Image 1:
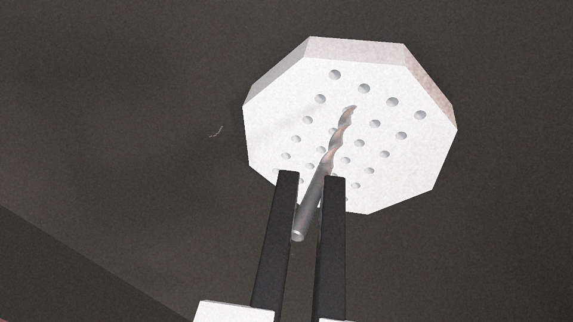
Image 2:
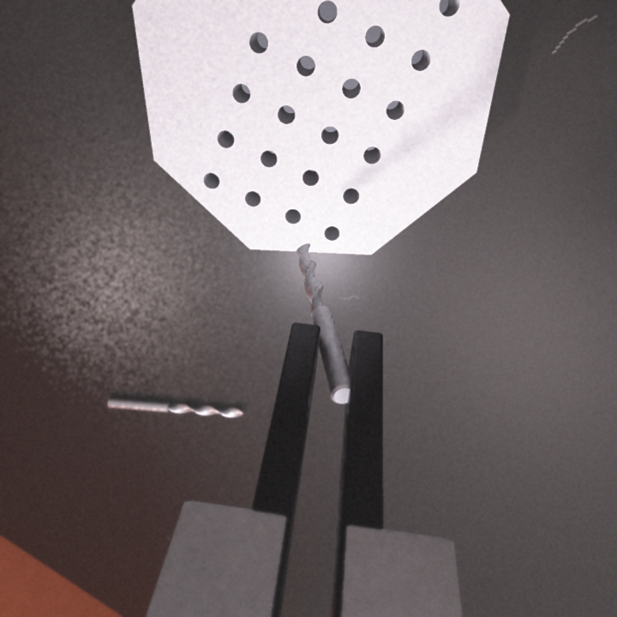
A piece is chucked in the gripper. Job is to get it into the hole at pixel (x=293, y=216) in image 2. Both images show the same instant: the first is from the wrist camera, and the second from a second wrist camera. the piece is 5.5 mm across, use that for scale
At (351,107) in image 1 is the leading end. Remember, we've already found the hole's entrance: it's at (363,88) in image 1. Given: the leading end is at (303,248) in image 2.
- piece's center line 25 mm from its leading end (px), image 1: (336,142)
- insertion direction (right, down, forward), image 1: [0.19, -0.70, 0.69]
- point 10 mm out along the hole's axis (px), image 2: (290,227)
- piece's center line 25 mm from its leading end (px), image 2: (313,286)
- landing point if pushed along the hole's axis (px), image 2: (306,224)
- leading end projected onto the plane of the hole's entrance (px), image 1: (354,82)
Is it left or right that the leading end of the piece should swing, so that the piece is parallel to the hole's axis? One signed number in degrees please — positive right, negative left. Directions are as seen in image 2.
10.5
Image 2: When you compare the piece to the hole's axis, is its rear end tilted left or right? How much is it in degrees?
10.5° right
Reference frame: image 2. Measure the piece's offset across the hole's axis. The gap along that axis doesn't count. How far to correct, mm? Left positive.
5.5 mm
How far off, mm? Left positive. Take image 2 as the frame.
-5.5 mm
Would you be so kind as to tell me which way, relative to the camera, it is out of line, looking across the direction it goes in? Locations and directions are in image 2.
Away from the camera
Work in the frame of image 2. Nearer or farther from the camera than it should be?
farther
